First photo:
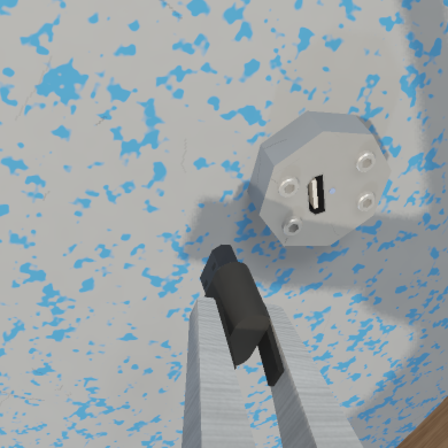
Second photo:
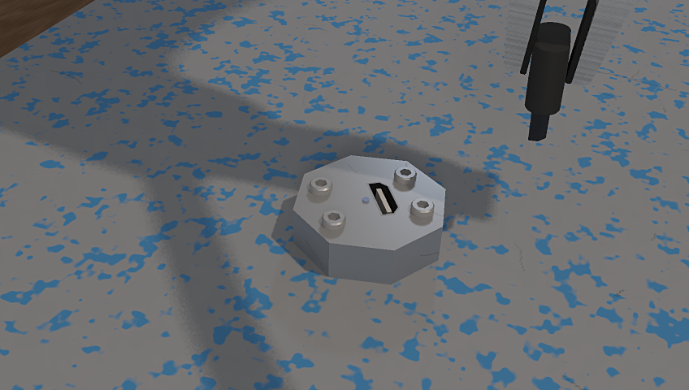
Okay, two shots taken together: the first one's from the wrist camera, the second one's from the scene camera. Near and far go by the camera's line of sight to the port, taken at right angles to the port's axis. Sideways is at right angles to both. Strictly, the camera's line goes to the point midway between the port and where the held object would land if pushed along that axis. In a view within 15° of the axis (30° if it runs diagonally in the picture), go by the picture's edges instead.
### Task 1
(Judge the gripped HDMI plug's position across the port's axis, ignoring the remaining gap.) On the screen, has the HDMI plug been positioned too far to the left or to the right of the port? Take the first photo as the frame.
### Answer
It has been positioned too far to the left.
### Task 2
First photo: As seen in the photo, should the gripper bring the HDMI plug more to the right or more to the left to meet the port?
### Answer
It should bring it more to the right.
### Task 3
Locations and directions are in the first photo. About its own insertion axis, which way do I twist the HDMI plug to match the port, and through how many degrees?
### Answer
Counterclockwise, through 28.3 degrees.
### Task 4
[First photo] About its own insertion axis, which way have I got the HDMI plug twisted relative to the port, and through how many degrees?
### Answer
Clockwise, through 28.3 degrees.
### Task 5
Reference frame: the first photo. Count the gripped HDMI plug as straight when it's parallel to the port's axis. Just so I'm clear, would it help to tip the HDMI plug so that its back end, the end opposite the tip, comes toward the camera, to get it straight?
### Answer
Yes
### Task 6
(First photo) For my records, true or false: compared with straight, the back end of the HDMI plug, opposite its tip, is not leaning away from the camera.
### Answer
False
